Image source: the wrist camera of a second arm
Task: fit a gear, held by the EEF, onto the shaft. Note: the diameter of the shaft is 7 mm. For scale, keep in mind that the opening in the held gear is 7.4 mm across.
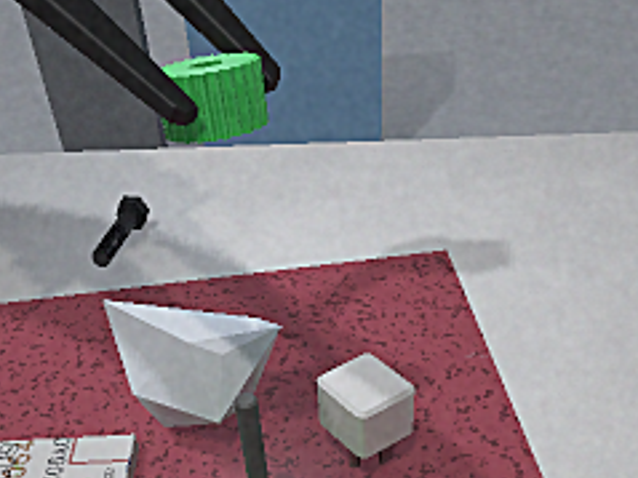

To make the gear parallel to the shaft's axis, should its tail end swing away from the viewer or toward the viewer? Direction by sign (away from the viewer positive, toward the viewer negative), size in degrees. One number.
-11

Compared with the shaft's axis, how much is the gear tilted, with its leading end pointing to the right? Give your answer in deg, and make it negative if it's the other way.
2

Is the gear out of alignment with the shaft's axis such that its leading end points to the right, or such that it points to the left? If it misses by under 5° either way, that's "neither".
neither

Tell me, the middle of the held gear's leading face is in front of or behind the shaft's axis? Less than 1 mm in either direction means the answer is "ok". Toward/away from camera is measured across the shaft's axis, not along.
In front

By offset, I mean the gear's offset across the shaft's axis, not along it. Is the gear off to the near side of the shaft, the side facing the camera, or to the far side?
near
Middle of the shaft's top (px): (245, 398)
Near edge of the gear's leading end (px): (219, 139)
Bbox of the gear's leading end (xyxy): [171, 116, 263, 142]
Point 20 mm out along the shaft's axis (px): (236, 341)
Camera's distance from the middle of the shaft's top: 23.8 cm
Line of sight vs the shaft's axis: 51°
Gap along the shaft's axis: 76.9 mm
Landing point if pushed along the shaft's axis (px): (257, 404)
